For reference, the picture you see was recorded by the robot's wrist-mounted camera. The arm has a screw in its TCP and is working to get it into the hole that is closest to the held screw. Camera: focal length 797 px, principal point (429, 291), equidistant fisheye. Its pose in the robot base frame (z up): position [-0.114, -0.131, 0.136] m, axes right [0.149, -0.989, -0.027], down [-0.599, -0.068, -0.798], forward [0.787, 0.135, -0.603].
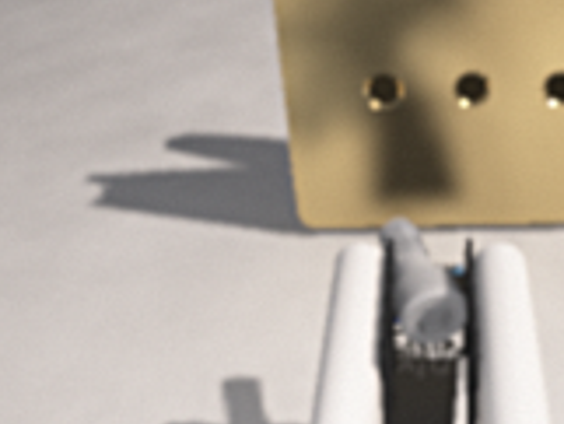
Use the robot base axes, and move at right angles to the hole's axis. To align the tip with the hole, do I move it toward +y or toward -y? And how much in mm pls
+y, 6.5 mm
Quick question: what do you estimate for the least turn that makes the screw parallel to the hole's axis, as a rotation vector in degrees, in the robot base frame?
[0, 1, -16]
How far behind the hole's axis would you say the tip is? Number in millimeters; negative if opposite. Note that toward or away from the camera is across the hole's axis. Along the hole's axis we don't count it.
-1.8
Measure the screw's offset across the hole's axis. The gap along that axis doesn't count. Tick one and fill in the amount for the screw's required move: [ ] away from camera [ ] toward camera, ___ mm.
Away from camera, 1.8 mm
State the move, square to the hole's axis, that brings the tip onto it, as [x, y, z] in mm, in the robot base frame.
[-1.0, 6.5, -0.9]
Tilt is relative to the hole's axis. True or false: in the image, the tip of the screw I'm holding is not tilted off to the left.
False
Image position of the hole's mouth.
(383, 91)
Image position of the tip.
(397, 234)
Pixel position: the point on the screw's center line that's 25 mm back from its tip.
(431, 311)
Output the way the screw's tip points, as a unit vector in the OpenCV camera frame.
[-0.27, -0.59, 0.76]
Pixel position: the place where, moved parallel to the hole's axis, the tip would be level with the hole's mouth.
(406, 87)
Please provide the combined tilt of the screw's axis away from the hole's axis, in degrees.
16°
